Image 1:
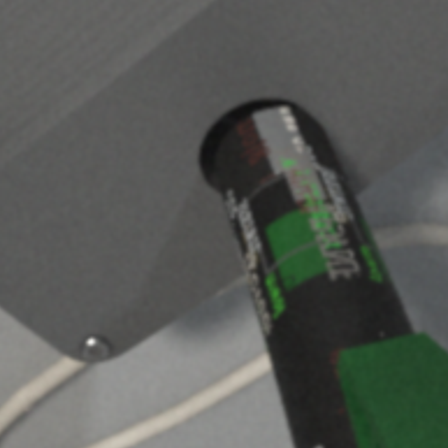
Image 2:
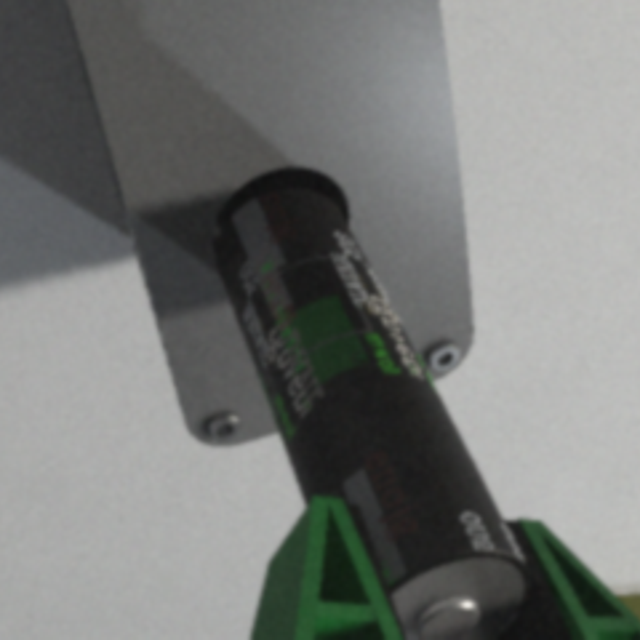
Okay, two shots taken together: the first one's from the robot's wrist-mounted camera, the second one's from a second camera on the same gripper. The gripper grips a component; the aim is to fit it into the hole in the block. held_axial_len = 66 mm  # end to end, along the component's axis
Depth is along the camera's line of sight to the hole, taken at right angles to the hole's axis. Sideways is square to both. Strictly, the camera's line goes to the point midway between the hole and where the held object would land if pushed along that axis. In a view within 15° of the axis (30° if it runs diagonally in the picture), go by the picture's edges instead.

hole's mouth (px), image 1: (259, 150)
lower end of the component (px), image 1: (271, 155)
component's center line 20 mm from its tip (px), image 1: (303, 239)
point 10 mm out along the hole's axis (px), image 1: (274, 190)
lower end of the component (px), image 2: (280, 244)
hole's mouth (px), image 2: (282, 228)
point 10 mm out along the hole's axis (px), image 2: (302, 271)
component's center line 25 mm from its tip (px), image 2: (334, 361)
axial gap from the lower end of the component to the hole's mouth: 1.7 mm
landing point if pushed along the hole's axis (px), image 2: (277, 237)
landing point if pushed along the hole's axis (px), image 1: (269, 149)

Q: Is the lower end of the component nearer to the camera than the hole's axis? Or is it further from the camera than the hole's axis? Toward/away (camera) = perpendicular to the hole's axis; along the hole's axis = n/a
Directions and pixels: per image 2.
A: further

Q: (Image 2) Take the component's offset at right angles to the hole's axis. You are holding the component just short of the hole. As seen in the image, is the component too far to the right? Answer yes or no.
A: No

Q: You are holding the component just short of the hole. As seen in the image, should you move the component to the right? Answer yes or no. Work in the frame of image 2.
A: Yes

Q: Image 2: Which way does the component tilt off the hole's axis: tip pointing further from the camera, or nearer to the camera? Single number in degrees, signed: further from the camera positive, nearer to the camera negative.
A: 0.0

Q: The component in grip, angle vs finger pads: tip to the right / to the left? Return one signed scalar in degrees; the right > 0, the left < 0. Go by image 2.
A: 0.0
